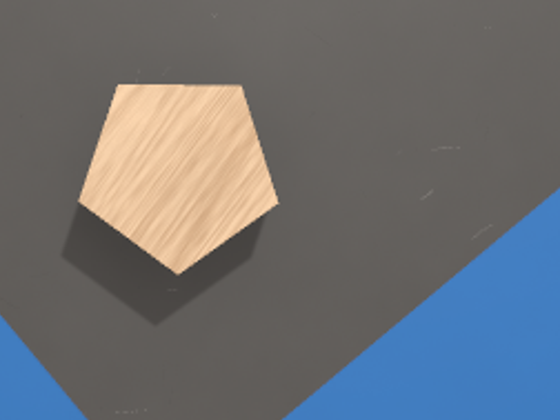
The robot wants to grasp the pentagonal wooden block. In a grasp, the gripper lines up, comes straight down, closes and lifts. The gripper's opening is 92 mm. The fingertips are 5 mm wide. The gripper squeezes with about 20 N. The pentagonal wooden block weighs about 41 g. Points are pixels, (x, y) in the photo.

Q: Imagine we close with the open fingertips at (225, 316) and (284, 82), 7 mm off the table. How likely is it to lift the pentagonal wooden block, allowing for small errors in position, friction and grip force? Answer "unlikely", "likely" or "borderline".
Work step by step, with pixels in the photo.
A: Way in: clear.
The fingers overlap it by 12 mm from their tips.
They meet a corner or a slope.
That's too steep for friction to hold.
Answer: unlikely
